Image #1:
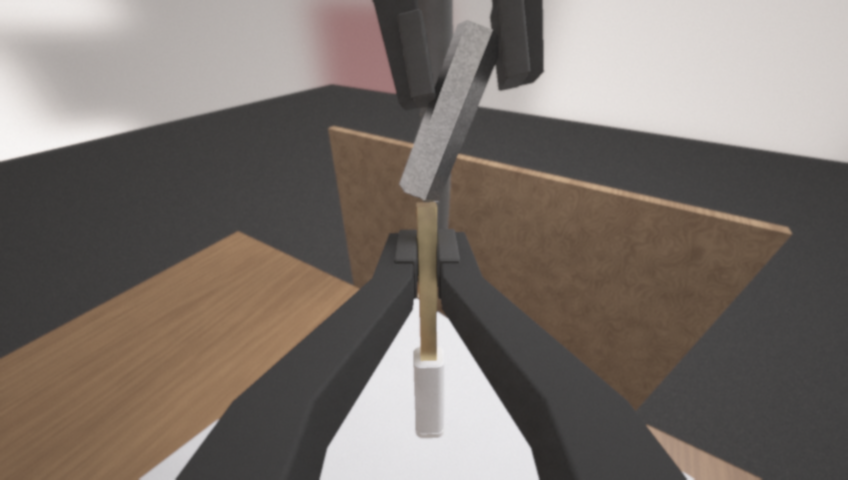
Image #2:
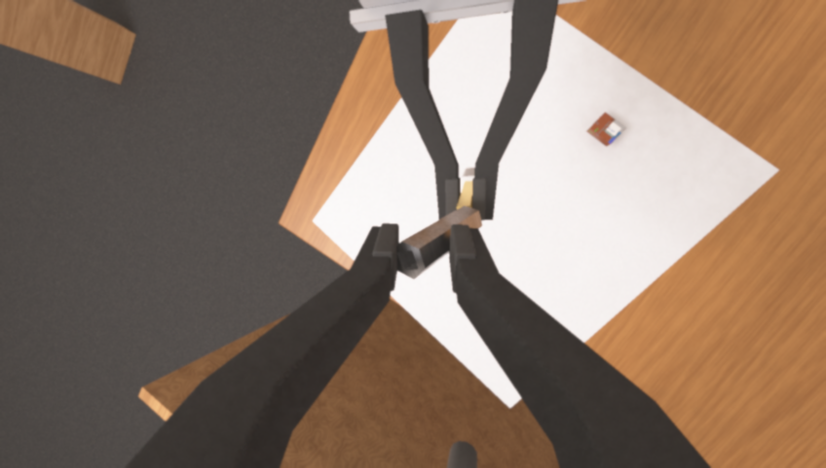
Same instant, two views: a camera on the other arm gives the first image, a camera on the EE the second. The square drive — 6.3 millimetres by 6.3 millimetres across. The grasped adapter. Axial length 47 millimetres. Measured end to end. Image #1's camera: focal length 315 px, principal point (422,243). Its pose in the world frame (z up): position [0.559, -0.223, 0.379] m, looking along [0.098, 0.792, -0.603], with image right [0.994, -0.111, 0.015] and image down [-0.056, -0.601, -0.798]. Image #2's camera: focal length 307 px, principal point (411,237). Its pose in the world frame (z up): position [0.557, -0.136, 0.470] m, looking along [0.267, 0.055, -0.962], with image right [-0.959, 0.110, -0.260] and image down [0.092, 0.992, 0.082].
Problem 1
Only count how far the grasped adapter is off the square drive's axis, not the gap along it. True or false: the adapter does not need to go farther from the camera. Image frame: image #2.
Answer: True
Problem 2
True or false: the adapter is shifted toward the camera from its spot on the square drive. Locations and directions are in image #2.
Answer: False
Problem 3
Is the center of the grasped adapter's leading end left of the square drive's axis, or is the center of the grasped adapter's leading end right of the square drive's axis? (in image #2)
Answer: right
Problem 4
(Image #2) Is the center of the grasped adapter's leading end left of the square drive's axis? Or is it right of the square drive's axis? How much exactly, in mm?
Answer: right, 2.8 mm
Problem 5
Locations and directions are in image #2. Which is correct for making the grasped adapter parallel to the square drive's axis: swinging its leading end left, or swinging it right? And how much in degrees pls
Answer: left, 22°
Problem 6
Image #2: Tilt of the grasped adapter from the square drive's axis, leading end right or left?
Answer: right
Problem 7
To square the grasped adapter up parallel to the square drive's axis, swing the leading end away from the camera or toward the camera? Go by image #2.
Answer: away
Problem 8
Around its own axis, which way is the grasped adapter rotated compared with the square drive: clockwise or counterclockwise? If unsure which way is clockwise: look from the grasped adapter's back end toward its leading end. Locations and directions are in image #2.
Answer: counterclockwise
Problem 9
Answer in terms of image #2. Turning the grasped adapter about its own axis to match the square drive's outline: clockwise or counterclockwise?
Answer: clockwise
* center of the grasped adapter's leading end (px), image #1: (418,193)
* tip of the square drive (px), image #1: (426,204)
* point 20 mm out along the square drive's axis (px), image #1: (425,138)
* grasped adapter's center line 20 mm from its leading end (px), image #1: (442,132)
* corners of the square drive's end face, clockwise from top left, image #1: (416,202), (435,202), (437,206), (416,207)
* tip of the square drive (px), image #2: (463,212)
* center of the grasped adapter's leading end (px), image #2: (468,220)
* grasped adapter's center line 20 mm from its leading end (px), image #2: (447,234)
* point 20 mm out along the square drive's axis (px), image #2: (460,227)
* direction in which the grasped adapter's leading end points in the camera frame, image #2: [0.57, -0.33, 0.75]
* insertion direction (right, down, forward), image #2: [0.22, -0.36, 0.91]
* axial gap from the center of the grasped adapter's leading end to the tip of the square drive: 3.1 mm
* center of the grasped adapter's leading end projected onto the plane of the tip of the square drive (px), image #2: (469,218)
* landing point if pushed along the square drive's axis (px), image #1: (419,202)
